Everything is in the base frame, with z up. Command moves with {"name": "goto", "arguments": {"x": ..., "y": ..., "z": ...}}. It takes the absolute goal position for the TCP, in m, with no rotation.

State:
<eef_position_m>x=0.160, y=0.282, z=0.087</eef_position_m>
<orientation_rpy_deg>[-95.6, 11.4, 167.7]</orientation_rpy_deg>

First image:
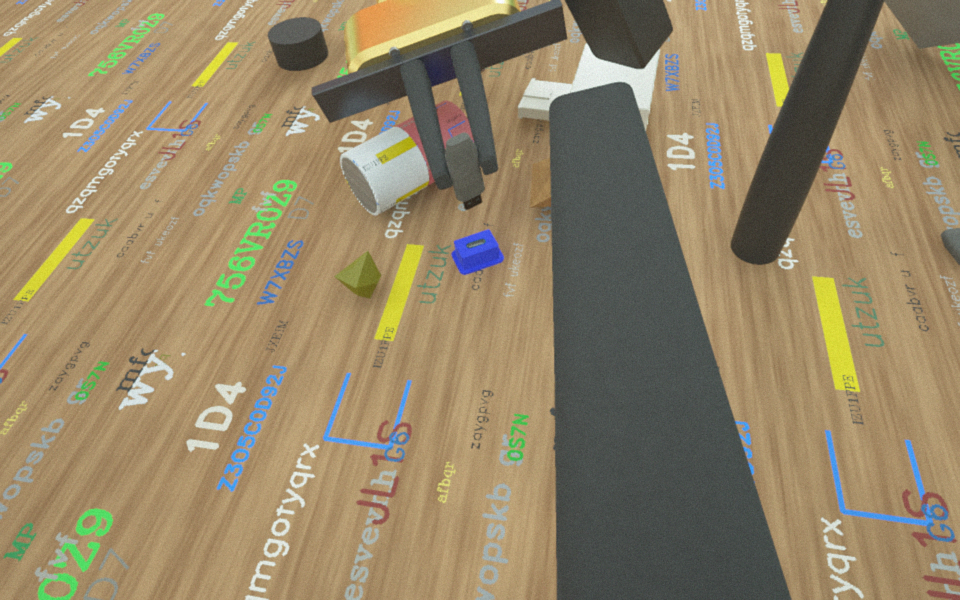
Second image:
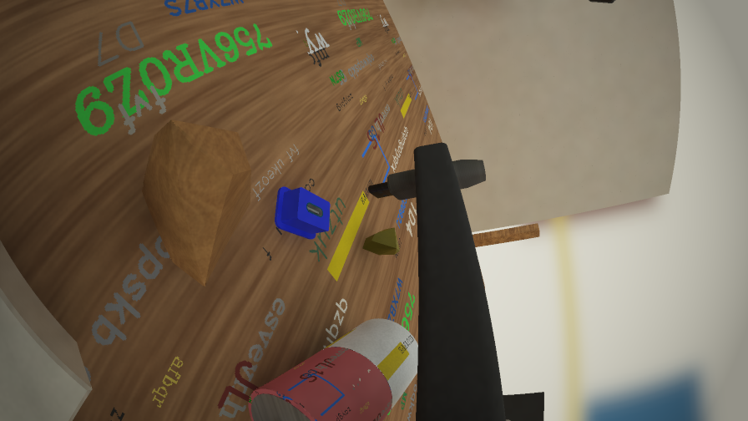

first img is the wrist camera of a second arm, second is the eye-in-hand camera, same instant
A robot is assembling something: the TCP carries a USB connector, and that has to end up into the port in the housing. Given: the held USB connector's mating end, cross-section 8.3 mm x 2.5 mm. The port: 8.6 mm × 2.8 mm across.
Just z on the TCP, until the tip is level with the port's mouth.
{"name": "goto", "arguments": {"x": 0.160, "y": 0.282, "z": 0.063}}
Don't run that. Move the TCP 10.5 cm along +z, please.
{"name": "goto", "arguments": {"x": 0.160, "y": 0.282, "z": 0.192}}
